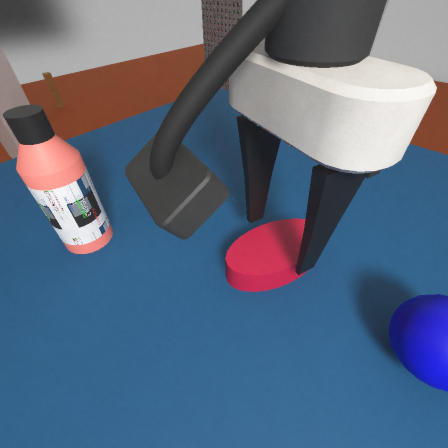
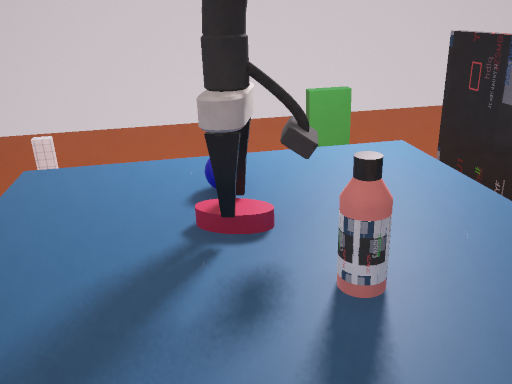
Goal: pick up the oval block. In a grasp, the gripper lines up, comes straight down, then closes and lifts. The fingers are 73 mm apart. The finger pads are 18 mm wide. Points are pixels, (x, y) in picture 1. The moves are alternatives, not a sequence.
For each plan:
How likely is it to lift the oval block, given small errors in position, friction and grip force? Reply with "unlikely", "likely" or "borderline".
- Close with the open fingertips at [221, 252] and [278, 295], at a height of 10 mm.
borderline
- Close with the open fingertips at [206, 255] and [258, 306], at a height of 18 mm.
unlikely
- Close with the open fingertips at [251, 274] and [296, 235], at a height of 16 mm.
unlikely
